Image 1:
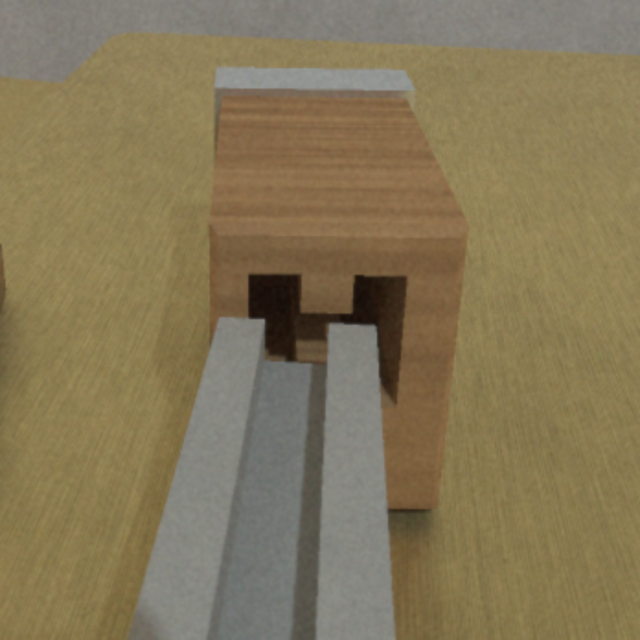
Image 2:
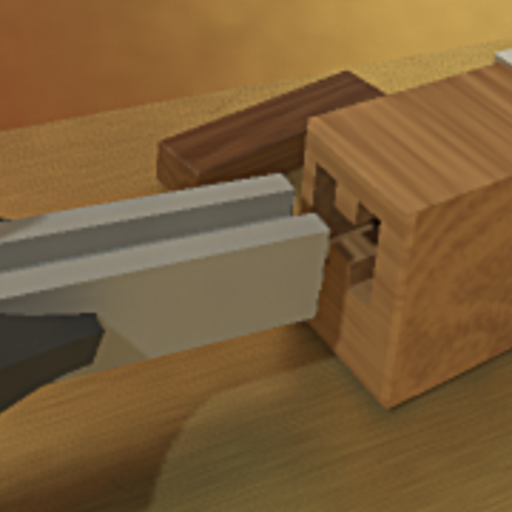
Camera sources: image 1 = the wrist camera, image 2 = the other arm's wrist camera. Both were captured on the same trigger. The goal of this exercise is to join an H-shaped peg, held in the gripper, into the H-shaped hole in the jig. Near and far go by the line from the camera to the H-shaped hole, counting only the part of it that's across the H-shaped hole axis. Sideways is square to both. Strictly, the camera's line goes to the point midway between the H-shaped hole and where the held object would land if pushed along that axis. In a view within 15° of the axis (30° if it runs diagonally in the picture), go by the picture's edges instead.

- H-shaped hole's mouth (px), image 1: x=324, y=342
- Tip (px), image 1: x=295, y=386
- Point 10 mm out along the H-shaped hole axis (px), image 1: x=329, y=377
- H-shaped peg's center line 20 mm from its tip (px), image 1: x=288, y=462
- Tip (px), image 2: x=301, y=242
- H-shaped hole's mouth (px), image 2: x=342, y=234
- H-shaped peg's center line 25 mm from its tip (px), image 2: x=209, y=262
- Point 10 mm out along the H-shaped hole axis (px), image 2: x=309, y=247
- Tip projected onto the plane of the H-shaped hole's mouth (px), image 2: x=329, y=232
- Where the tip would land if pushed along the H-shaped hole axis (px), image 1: x=293, y=356
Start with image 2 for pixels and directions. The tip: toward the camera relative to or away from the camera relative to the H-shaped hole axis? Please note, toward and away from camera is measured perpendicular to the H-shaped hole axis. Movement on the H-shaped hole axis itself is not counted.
Away
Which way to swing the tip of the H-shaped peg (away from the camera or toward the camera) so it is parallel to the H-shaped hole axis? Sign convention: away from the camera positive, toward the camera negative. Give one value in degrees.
0.9
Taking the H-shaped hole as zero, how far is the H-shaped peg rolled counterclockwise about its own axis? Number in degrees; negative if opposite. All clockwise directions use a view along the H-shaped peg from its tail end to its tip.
0.6
